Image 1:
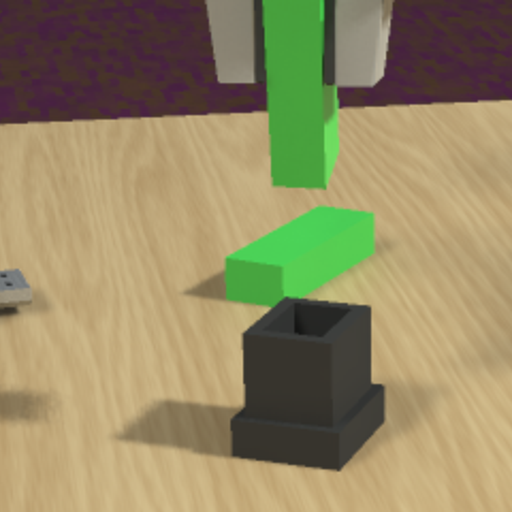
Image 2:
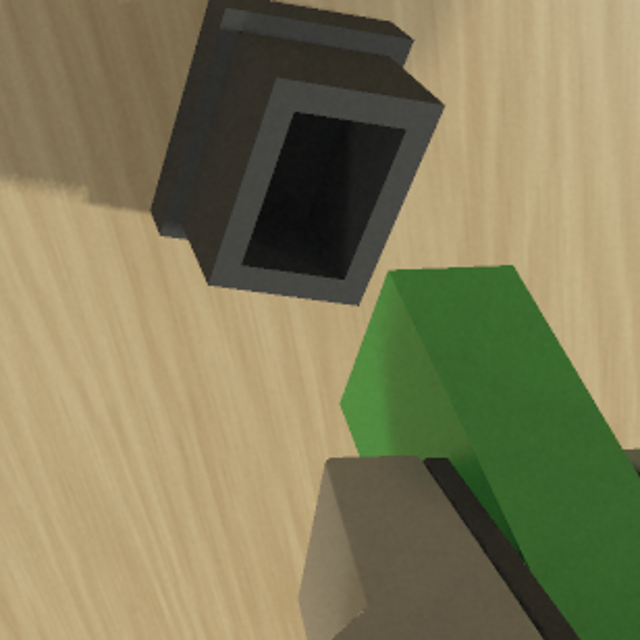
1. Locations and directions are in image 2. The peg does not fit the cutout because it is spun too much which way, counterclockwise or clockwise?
counterclockwise

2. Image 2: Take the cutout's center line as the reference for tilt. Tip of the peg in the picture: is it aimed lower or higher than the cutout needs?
higher
